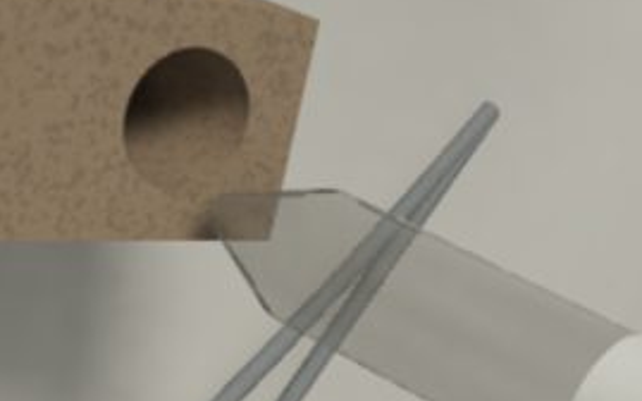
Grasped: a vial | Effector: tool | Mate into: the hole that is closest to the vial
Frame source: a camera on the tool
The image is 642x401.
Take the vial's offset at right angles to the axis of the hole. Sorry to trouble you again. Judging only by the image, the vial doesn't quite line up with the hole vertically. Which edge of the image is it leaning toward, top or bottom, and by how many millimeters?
Bottom, 7.9 mm
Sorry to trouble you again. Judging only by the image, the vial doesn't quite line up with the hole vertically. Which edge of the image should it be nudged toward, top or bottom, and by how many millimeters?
Top, 7.9 mm
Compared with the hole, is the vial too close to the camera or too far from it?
Too far
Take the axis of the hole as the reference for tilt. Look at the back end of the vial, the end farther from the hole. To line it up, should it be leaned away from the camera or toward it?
Toward it
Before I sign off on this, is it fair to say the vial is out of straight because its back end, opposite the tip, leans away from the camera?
Yes
